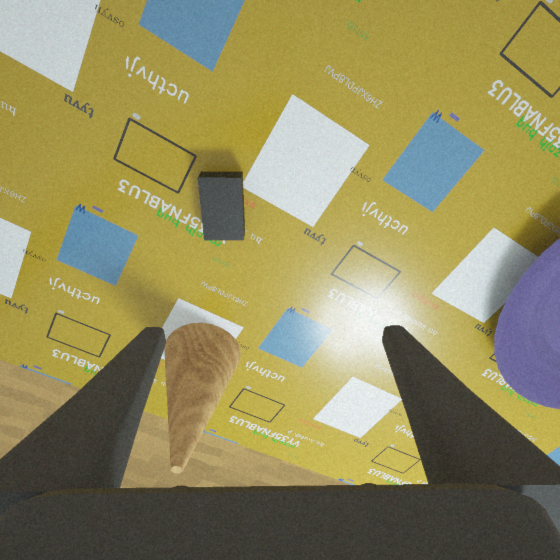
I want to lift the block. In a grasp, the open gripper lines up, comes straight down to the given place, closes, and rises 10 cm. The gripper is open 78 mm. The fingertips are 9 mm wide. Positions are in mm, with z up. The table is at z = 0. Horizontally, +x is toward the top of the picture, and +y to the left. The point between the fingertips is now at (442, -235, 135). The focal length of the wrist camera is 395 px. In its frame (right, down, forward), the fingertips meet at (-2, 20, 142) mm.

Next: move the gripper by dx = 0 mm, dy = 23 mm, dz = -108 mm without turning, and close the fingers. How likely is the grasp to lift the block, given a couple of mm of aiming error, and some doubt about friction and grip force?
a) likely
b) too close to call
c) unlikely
c
